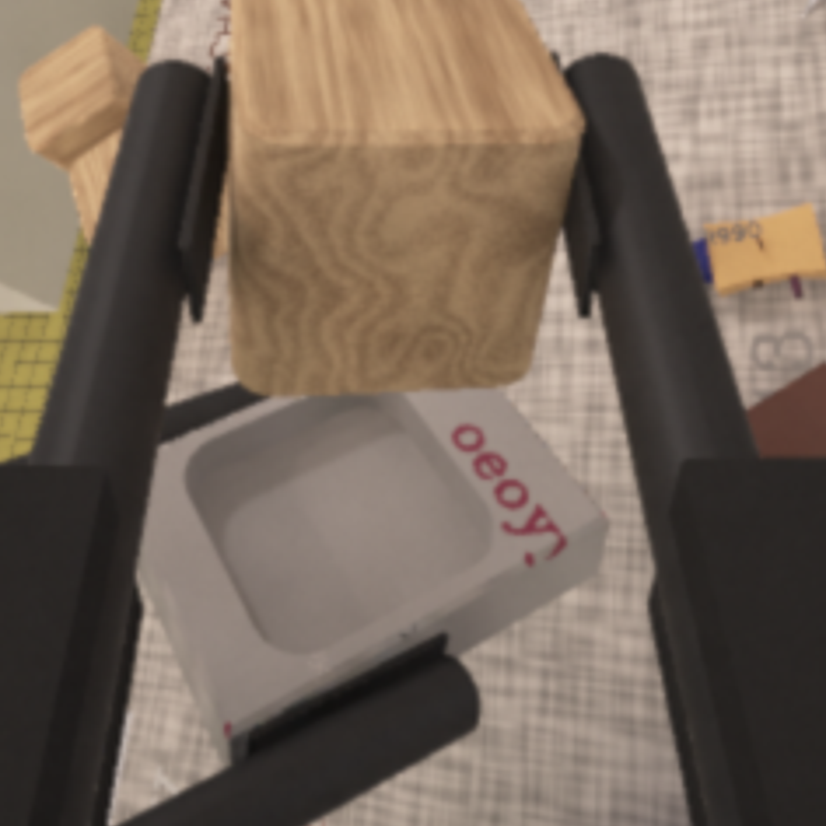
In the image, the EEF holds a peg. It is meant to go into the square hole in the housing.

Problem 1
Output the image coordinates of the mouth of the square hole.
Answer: (336, 498)
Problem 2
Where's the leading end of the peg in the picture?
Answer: (369, 291)
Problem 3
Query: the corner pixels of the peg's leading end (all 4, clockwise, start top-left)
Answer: (232, 211), (469, 207), (529, 385), (241, 398)
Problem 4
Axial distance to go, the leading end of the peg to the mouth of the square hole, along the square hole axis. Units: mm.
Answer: 57.7 mm
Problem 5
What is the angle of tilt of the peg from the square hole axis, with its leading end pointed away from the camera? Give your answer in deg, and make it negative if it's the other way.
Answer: -3.5
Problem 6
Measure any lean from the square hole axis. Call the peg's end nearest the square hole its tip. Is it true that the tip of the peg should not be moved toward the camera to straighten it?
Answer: Yes
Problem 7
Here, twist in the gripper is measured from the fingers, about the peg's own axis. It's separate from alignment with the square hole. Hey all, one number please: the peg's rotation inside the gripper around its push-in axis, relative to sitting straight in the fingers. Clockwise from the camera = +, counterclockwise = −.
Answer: -8.0°
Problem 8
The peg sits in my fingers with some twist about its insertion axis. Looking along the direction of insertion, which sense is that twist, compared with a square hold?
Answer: Counterclockwise
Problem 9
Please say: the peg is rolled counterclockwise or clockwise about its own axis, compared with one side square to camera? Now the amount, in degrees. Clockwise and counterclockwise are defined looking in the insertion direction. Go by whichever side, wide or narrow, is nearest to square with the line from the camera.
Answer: counterclockwise, 12.0°
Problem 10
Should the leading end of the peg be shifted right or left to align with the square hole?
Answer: left
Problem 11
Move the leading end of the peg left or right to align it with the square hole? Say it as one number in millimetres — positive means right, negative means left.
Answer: -4.6
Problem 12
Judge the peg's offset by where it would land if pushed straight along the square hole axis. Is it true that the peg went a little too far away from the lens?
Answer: No
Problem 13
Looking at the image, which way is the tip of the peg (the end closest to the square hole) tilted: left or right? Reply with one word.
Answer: left
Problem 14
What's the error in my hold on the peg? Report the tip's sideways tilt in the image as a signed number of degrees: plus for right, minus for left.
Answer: -3.7°
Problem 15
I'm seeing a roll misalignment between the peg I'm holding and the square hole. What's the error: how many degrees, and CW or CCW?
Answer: 22.6° CW
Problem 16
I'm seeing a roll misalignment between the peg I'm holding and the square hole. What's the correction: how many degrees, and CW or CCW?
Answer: 22.6° CCW
